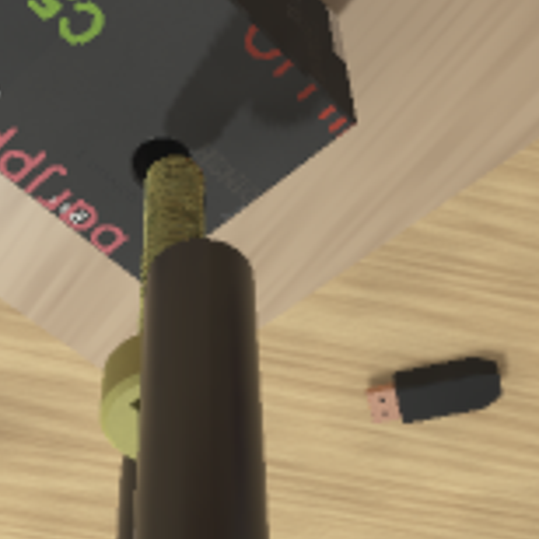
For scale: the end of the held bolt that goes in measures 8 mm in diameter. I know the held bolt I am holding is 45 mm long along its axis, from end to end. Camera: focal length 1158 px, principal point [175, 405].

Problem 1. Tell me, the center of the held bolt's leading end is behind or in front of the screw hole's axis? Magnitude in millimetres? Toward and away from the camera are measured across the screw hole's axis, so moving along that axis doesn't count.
In front, 2.7 mm

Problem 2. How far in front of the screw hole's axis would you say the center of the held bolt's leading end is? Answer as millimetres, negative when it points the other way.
2.7

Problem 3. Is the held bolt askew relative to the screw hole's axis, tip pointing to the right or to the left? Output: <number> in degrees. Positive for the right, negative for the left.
0.1

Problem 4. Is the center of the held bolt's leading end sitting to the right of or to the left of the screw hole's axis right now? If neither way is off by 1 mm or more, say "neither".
Right

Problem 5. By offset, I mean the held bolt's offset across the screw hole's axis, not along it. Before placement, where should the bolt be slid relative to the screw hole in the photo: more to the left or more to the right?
It should be slid more to the left.

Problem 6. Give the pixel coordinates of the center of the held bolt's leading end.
[175, 179]

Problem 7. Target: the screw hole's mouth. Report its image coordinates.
[162, 165]

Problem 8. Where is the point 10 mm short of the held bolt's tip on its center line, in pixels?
[174, 225]

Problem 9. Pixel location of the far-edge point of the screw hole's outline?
[162, 191]

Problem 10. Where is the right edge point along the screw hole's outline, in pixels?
[193, 166]

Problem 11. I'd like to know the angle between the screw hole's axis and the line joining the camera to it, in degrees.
34.2°

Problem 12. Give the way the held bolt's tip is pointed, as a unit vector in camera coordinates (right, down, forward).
[0.01, -0.72, 0.70]

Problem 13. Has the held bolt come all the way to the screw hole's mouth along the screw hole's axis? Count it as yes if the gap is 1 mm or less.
No

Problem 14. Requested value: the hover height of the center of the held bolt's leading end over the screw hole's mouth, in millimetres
6.9 mm

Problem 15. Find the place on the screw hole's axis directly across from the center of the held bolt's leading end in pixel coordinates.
[162, 195]

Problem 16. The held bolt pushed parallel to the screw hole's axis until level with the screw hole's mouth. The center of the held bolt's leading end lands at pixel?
[175, 149]

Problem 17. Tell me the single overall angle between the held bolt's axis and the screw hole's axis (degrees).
0.2°
